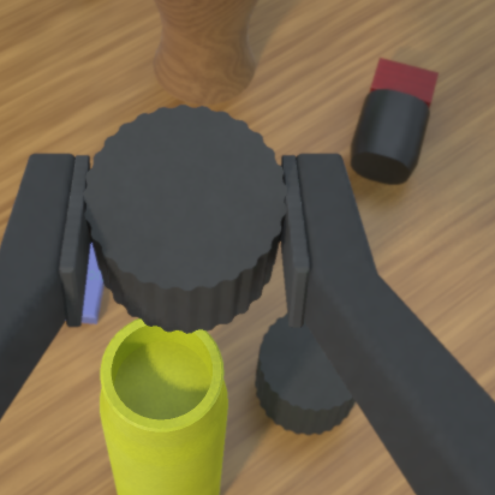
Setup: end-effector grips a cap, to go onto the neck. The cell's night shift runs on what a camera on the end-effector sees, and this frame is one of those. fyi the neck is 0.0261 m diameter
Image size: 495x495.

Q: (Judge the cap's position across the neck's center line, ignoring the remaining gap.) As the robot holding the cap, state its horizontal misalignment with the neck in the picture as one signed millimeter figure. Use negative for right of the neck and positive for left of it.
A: -5.2 mm
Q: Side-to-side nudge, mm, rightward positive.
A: -5.2 mm
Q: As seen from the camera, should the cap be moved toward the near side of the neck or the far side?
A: near
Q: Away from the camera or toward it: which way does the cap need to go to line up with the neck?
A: toward
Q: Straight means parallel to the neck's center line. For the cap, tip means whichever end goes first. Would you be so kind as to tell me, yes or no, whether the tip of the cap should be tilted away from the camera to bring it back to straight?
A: No
